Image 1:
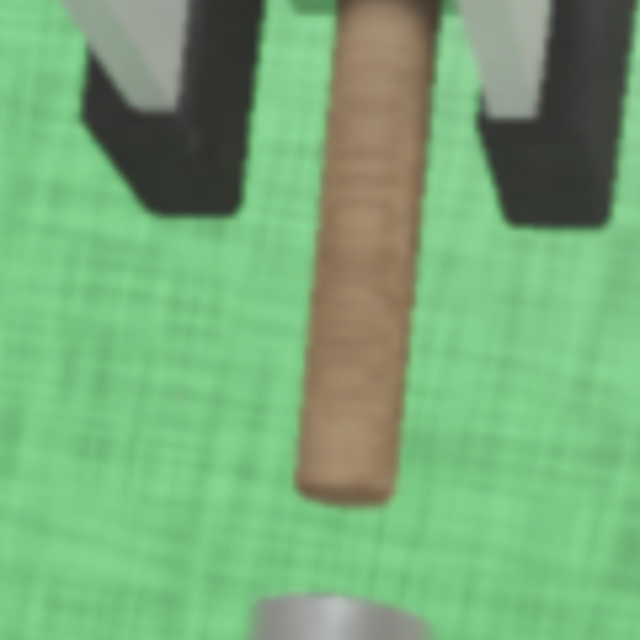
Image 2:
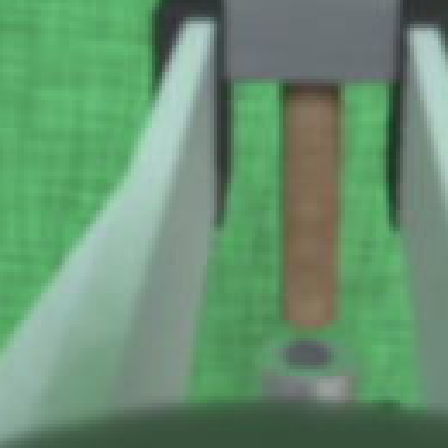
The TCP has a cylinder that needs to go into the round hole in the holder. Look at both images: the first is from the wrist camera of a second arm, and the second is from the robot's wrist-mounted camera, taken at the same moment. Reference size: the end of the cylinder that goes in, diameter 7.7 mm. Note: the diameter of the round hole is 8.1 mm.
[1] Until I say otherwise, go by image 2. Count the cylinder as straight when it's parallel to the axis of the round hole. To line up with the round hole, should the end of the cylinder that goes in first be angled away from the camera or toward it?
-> toward

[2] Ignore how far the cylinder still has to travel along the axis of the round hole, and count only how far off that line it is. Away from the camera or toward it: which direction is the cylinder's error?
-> Toward the camera.

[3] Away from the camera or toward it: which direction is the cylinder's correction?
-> Away from the camera.
